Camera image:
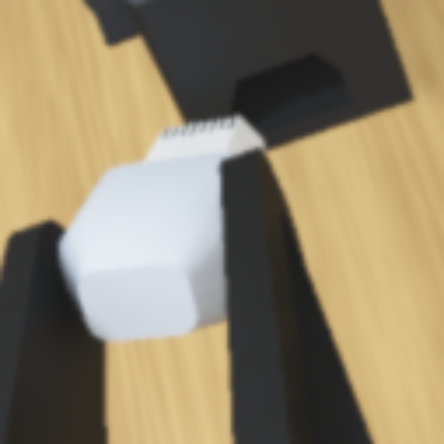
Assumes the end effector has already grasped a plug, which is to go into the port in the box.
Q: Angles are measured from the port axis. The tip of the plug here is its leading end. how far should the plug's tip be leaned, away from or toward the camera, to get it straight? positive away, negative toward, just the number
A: -13.2°
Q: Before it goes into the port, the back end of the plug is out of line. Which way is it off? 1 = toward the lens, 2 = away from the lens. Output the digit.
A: 1
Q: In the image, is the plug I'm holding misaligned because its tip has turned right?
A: Yes
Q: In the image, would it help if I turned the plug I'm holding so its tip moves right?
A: No
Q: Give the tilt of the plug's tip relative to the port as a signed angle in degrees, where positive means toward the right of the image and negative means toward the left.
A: +11.8°
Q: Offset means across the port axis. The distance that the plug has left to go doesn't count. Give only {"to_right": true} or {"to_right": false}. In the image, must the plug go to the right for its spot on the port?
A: {"to_right": true}
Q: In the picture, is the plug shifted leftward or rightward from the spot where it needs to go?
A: It's shifted leftward.
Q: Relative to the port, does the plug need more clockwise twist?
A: No.
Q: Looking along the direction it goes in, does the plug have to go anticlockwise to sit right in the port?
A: Yes
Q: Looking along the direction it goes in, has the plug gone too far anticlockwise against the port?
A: No
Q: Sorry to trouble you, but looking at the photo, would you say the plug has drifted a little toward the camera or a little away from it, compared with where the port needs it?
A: away
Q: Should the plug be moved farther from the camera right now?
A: No
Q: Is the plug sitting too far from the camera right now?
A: Yes
